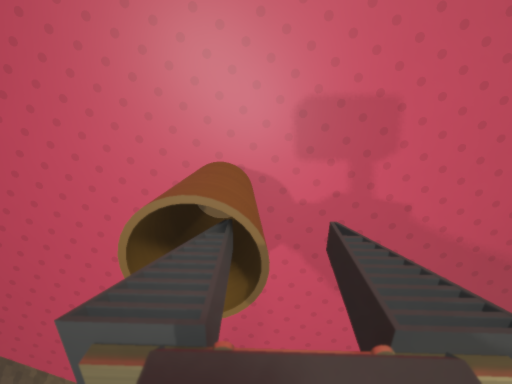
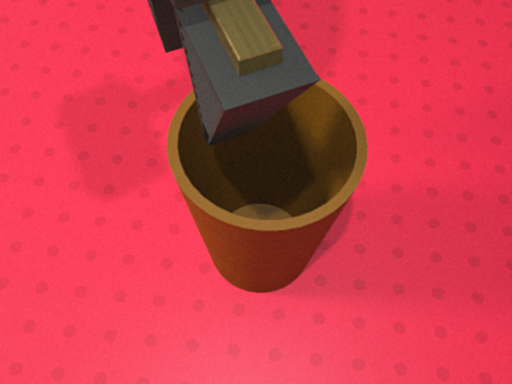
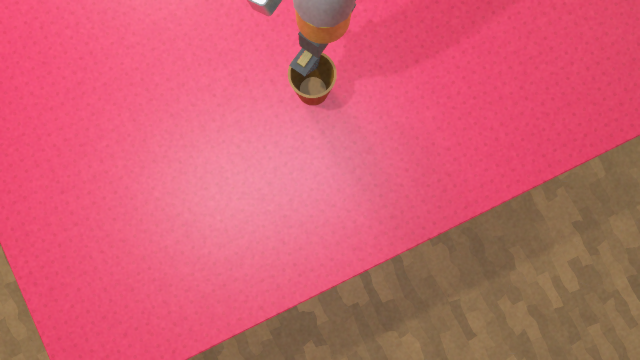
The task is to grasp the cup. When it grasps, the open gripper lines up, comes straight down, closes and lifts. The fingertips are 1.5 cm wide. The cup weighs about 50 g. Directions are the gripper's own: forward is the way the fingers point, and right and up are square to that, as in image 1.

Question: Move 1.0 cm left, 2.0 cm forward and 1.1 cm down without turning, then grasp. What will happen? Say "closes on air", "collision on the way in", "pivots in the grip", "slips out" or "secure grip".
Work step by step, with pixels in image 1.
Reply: Open fingertips: (219, 232) and (299, 234)
Their height above the table: 5.3 cm
Way in: clear.
The fingers overlap it by 3.2 cm from their tips.
Width at the pads: 0.9 cm
Once gripped, the pads press on it about 10° from head-on.
Weight: about 50 g
Center of mass: (211, 217), 2.9 cm horizontally from the middle of where it's gripped
The pads can hold that.
Answer: secure grip
